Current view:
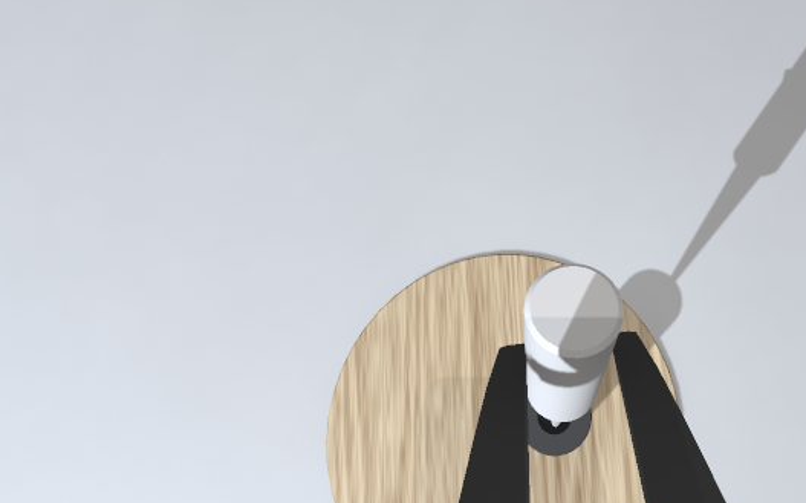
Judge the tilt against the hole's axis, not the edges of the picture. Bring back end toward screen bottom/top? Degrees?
Toward screen bottom, 15°

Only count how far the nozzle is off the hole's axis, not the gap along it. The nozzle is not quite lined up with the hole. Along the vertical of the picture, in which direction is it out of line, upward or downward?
Downward
